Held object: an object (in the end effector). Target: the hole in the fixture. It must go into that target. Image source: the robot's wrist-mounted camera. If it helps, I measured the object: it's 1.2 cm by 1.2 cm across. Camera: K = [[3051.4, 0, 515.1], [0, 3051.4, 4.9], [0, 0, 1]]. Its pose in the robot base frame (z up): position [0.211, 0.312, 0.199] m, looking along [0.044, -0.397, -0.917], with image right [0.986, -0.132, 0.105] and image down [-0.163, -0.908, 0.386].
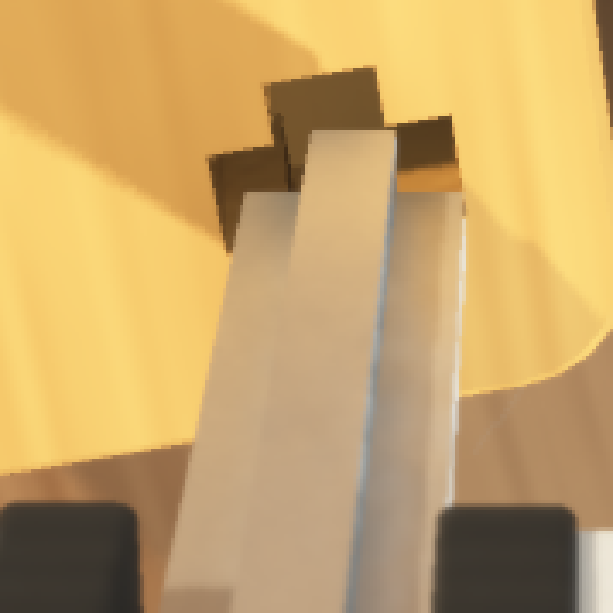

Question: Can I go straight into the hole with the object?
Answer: Not yet. Swing the object's tail end 6° to the right, pivoting on its tip. Twist it 8° anticlockwise, as seen from its tail end. Move the object 0.7 mm to the left and 1.3 mm nearer to the camera. Then guide it straight in.
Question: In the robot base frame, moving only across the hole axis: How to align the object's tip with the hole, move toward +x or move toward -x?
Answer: -x
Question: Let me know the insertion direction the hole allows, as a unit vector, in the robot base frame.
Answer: [0.00, 0.00, -1.00]
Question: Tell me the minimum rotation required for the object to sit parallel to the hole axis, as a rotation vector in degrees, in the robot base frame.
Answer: [1, 6, 0]
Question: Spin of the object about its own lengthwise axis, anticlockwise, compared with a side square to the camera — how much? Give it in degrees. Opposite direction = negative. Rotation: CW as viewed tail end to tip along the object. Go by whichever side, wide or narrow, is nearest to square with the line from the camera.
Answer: 8
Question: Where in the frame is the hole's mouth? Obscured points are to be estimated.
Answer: (338, 185)
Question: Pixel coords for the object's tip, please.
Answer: (356, 224)
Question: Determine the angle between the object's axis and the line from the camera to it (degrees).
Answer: 27°
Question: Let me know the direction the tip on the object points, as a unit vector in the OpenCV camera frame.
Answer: [0.01, -0.38, 0.92]
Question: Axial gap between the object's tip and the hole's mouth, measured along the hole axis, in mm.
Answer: 2.5 mm
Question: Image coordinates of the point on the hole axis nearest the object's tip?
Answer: (340, 205)
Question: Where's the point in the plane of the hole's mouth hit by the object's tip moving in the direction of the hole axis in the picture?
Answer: (353, 204)
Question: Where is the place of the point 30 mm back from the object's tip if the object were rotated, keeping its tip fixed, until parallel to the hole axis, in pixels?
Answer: (393, 518)
